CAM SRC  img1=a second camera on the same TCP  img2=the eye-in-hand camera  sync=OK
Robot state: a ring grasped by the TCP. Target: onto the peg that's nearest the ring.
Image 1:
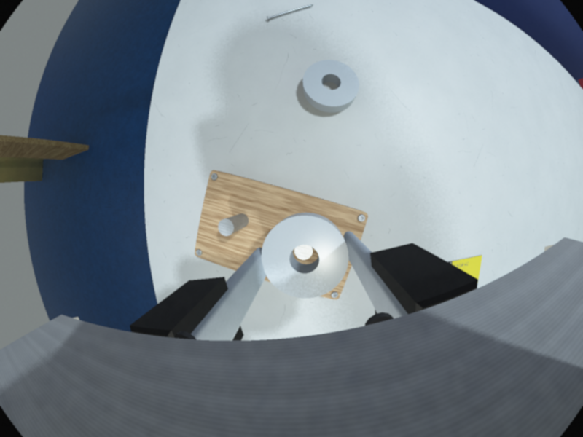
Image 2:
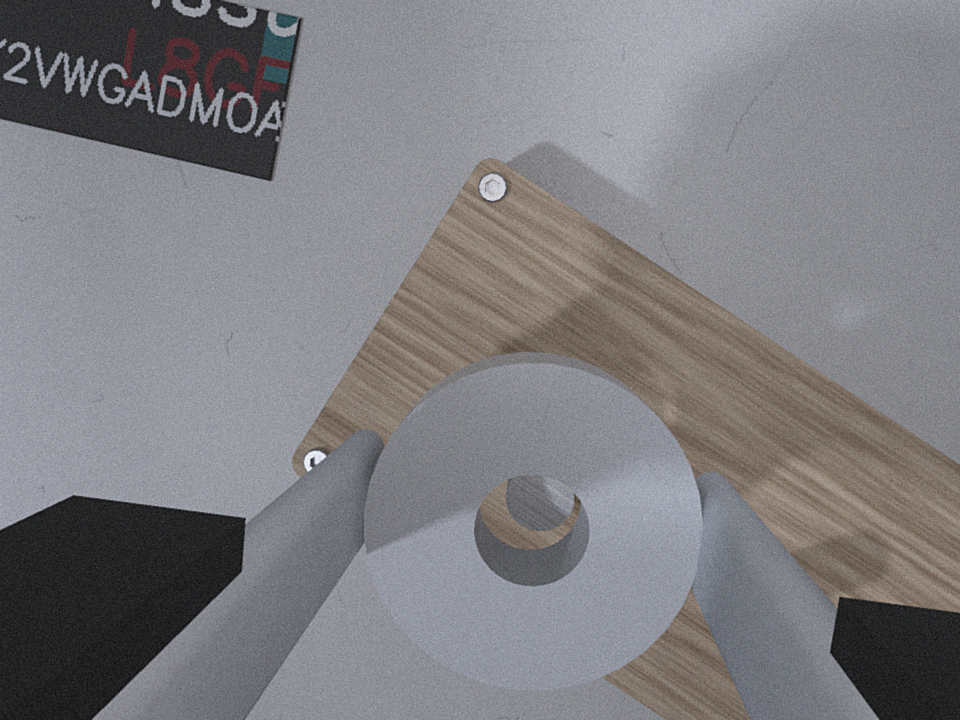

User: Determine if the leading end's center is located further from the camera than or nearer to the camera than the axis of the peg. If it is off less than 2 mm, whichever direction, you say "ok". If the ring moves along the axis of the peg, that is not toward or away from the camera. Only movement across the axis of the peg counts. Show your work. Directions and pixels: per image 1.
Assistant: Image 1: leading end at (306, 251), peg at (303, 251)
Image 2: leading end at (529, 500), peg at (539, 498)
Let g be the gap along the axis, d the offset away from image 1's camera, and s the offset to the right in image 1
s ≈ 1.6 mm
In image 1 it looks 0.1 mm out along the axis: 0.27 g + 0.96 d - 0.02 s = 0.1
In image 2 it looks 0.5 mm out along the axis: 0.27 g - 0.9 d - 0.34 s = 0.5
Solving: g = 2.2 mm, d = -0.5 mm
=> ok

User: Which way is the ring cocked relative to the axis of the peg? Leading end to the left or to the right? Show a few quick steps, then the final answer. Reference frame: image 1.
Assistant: Leading end at (306, 251)
10 mm back along its center line: (305, 256)
If it were straight, that would be at (305, 256)
The difference has a component of 0.6 px to the left
At about 1.68 px/mm, that's 0.6 / 1.68 = 0.4 mm
Its rear end leans asin(0.4 / 10) = 2° that way, so its leading end points to the right
=> right

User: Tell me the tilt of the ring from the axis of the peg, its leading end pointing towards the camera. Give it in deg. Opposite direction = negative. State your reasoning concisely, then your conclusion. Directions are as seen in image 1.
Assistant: If it were straight, the ring would be seen about 16° from end-on
It's seen about 17° from end-on
Its rear end leans 17 - 16 = 1° further from the camera, so its leading end points nearer to the camera
=> 1

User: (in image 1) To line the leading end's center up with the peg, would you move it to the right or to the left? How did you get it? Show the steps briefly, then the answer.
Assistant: Leading end at (306, 251), peg at (303, 251)
Gap along the axis ≈ 2.2 mm
Pushed straight on, it lands at (306, 250)
Its miss has a component of 2.5 px to the right
Scale that way ≈ 1.54 px/mm
Offset = 2.5 / 1.54 = 1.6 mm
=> left
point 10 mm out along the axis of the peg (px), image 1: (303, 255)
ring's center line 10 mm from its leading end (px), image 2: (530, 518)
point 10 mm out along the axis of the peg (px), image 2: (539, 515)
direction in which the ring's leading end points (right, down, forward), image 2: [0.04, -0.12, 0.99]
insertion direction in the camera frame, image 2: [0.09, -0.12, 0.99]
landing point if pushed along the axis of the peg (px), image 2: (529, 496)
